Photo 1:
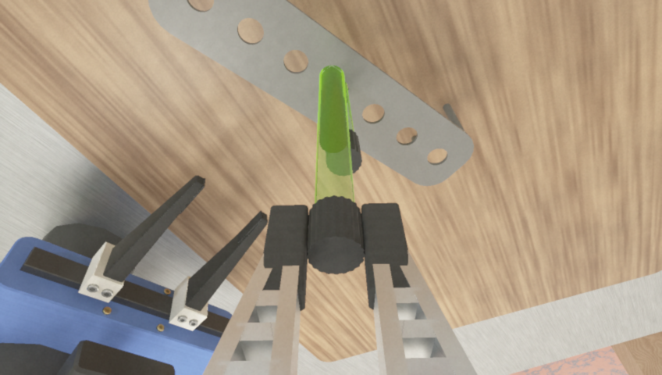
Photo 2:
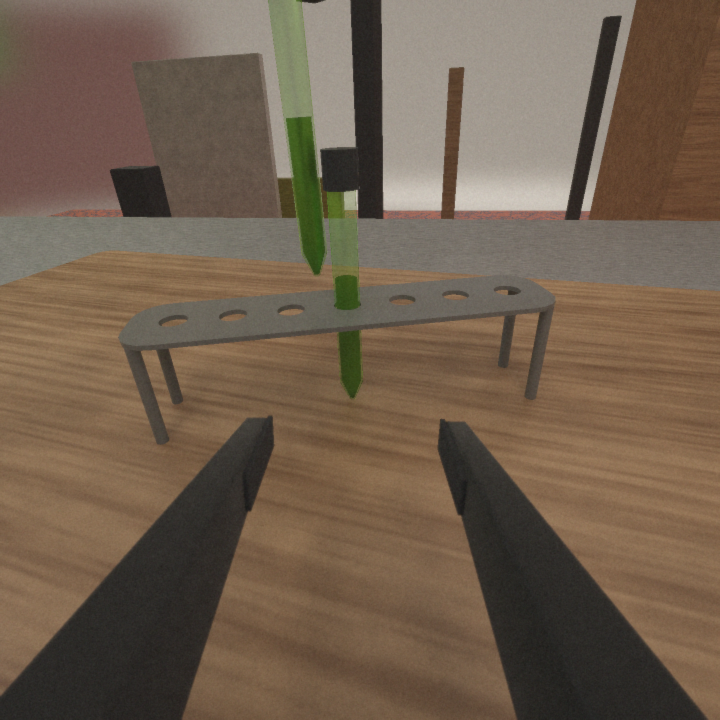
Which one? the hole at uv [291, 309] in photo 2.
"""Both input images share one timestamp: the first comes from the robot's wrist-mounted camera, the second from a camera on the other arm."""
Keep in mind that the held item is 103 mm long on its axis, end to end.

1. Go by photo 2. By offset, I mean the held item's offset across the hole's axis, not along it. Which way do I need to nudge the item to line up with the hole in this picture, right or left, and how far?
Left, 11.9 mm

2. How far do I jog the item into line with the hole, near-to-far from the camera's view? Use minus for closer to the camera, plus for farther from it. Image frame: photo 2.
-10.2 mm

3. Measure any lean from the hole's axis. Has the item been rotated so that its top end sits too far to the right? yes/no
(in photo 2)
no

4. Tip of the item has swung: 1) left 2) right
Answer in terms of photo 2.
2
